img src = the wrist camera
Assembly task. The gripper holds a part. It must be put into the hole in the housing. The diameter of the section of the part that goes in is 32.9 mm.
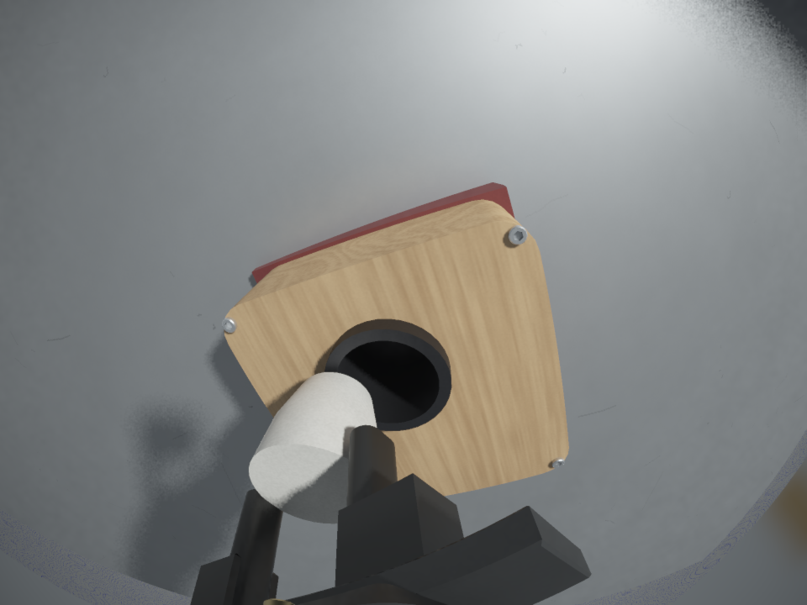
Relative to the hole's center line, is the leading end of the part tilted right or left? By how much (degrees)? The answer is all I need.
left, 1.6°
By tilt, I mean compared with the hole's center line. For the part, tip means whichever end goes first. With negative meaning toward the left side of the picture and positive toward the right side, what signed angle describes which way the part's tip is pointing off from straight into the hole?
-1.6°
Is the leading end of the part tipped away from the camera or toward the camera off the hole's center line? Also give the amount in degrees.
away, 0.4°
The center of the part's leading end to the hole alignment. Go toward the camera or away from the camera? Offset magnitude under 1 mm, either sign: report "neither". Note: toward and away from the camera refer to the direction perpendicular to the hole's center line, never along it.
toward
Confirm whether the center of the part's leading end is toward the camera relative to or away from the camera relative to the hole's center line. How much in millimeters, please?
away, 11.2 mm
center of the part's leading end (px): [335, 402]
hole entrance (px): [387, 385]
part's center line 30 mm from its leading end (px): [316, 470]
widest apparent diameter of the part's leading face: 75 px
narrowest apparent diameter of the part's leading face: 55 px
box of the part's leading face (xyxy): [299, 372, 372, 429]
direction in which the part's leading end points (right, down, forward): [0.02, -0.41, 0.91]
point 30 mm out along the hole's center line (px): [376, 454]
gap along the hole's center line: 1.8 mm
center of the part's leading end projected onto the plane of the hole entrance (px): [336, 399]
